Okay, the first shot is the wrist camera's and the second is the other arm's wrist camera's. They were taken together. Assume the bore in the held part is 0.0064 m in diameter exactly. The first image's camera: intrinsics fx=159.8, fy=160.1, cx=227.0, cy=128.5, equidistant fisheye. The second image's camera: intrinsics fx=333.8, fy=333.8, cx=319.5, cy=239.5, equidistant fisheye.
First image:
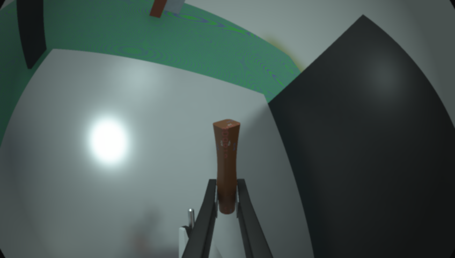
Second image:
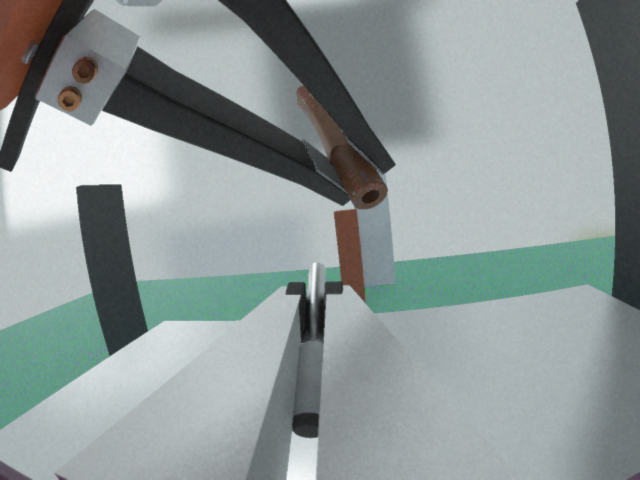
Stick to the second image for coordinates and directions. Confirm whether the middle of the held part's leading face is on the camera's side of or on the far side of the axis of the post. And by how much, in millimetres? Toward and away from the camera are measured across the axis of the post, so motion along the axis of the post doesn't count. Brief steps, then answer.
The second image: leading end at [370, 196], post at [317, 267]
The first image: leading end at [227, 208], post at [190, 208]
Let g be the gap along the axis, d the offset away from the second image's camera, and s the offset to the right in the second image
s ≈ 20.2 mm
In the second image it looks 24.1 mm out along the axis: 0.58 g - 0.81 d + 0.12 s = 24.1
In the first image it looks -2.1 mm out along the axis: 0.94 g + 0.32 d + 0.13 s = -2.1
Solving: g = 3.3 mm, d = -24.4 mm
Answer: Camera's side, 24.4 mm
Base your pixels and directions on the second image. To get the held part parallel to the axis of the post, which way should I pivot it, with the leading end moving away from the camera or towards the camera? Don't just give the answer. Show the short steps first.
Leading end at [370, 196]
50 mm back along its center line: [323, 116]
If it were straight, that would be at [358, 155]
The difference has a component of 44.6 px towards the camera
At about 2.15 px/mm, that's 44.6 / 2.15 = 20.7 mm
Its tail end leans asin(20.7 / 50) = 24° that way, so its leading end points away from the camera
Answer: Towards
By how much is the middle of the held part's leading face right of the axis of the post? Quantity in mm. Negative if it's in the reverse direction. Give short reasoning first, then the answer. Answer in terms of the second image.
Leading end at [370, 196], post at [317, 267]
Gap along the axis ≈ 3.2 mm
Pushed straight on, it lands at [371, 200]
Its miss has a component of 59.5 px right
Scale that way ≈ 2.95 px/mm
Offset = 59.5 / 2.95 = 20.2 mm
Answer: 20.2
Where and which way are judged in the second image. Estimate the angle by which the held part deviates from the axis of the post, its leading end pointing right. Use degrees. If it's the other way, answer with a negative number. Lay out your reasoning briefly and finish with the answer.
Leading end at [370, 196]
50 mm back along its center line: [323, 116]
If it were straight, that would be at [358, 155]
The difference has a component of 31.7 px left
At about 2.23 px/mm, that's 31.7 / 2.23 = 14.2 mm
Its tail end leans asin(14.2 / 50) = 16° that way, so its leading end points right
Answer: 16
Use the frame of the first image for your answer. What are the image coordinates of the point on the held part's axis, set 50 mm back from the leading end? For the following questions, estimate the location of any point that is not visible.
[226, 154]
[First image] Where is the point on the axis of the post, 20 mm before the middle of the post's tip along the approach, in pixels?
[189, 186]
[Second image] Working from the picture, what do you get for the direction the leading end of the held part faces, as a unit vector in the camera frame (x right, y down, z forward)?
[0.30, 0.77, -0.56]
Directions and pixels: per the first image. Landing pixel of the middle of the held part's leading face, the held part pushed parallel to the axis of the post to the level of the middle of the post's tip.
[227, 212]
